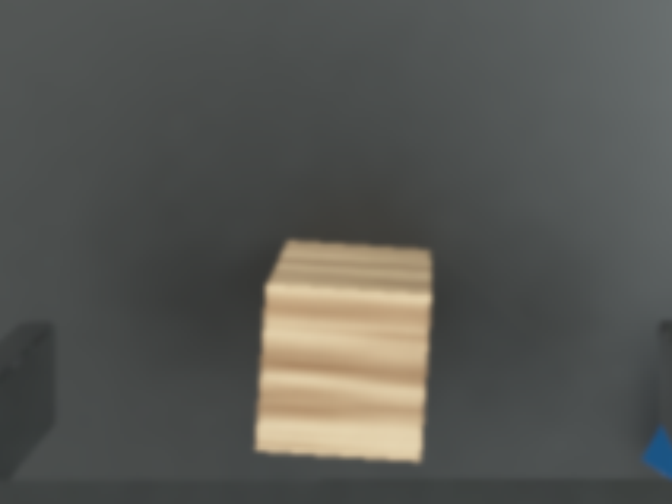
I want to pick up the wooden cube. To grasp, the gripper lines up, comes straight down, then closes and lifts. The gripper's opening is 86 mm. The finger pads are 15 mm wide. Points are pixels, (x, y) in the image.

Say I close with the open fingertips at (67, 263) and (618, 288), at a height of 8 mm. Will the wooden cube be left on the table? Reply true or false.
false
